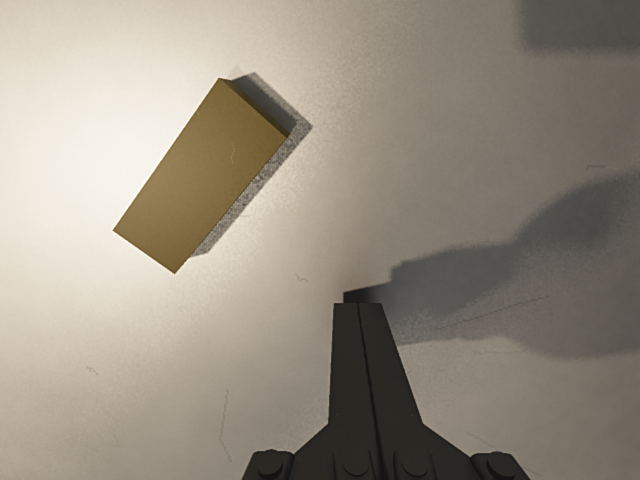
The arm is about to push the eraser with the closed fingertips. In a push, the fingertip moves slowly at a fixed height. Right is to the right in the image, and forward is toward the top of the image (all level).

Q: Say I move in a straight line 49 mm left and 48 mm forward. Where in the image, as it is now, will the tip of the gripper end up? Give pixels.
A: (194, 195)

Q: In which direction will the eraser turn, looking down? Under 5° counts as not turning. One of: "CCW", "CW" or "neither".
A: CW

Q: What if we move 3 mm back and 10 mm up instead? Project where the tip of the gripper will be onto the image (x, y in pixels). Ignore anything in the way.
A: (358, 358)

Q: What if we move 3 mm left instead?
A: (349, 332)
